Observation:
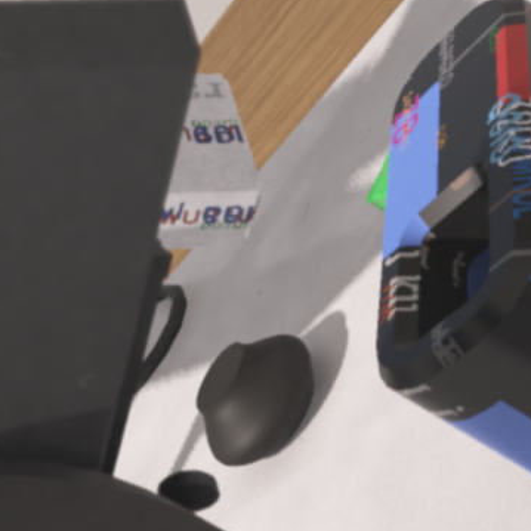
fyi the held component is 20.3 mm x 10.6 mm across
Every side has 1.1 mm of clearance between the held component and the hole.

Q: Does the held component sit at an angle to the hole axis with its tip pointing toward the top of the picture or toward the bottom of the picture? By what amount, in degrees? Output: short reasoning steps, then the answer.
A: Tip at (237,158)
10 mm back along its center line: (155,160)
If it were straight, that would be at (167,116)
The difference has a component of 43.5 px toward the bottom of the picture
At about 8.23 px/mm, that's 43.5 / 8.23 = 5.3 mm
Its back end leans asin(5.3 / 10) = 32° that way, so its tip points toward the top of the picture
Final answer: 32° up
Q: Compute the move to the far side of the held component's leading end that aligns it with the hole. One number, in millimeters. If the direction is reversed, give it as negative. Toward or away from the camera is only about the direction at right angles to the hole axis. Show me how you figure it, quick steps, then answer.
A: Tip at (237,158), hole at (440,253)
Gap along the axis ≈ 29.4 mm
Pushed straight in, it lands at (441,281)
Its miss has a component of 16.2 px to the near side
Scale that way ≈ 3.46 px/mm
Offset = 16.2 / 3.46 = 4.7 mm
Final answer: 4.7
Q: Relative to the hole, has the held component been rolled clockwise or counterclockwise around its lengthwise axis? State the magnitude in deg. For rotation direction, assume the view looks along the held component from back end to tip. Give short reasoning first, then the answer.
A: Across its tip, its midline runs from (220,106) to (255,215)
Matched to the hole, that would run from (219,109) to (256,212)
So it's rolled about 3° clockwise
Final answer: 3° clockwise
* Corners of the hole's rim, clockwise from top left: (409,229), (476,170), (478,282), (403,341)
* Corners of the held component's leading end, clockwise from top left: (227,79), (263,188), (246,240), (213,131)
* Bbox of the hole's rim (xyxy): [403, 170, 478, 341]
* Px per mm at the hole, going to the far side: 3.4
